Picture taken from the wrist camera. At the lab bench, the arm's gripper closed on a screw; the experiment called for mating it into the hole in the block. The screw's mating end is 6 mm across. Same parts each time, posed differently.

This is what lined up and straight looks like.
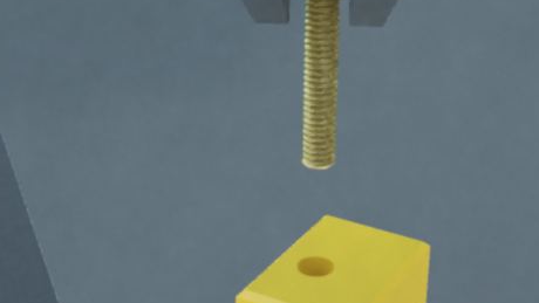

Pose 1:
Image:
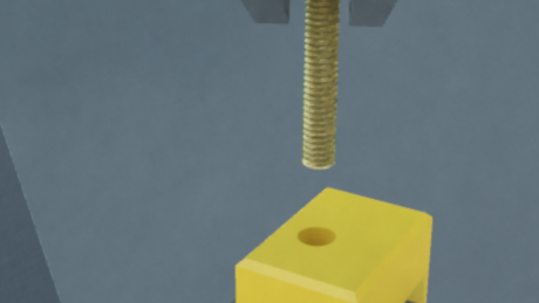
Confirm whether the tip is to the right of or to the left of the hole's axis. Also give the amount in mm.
0.0 mm
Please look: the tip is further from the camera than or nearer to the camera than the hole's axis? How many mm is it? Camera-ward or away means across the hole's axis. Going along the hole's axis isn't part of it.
0.3 mm further
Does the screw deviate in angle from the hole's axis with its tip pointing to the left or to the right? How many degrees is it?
0°
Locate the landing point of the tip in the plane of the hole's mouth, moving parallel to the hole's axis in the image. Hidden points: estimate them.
(316, 235)
